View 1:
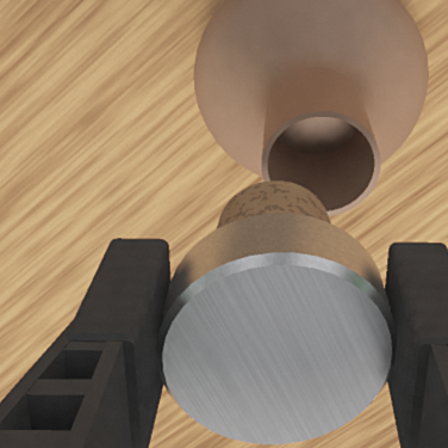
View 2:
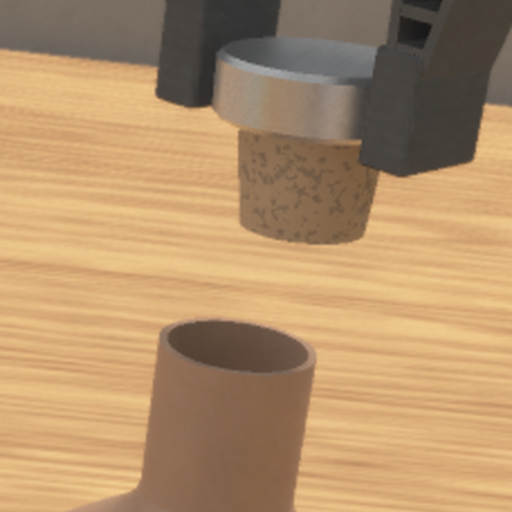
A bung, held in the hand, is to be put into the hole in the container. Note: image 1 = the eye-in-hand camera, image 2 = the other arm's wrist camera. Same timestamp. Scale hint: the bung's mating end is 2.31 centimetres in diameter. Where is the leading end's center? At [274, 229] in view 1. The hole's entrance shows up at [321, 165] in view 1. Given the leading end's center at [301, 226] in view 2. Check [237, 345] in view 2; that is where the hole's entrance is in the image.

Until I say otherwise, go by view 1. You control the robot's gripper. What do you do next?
Swing the bung's rear end 3° left, pivoting on its leading end. Shift the bung 10 mm right and 2 mm away from the camera. Then push it straight in.
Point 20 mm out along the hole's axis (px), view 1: [327, 221]
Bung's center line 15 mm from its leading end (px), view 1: [276, 291]
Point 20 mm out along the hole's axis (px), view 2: [254, 231]
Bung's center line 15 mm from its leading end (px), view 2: [312, 134]
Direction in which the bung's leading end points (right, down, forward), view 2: [-0.08, 0.92, 0.39]
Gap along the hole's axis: 24 mm
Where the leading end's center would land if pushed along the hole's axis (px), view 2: [280, 365]
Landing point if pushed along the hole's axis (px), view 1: [276, 161]
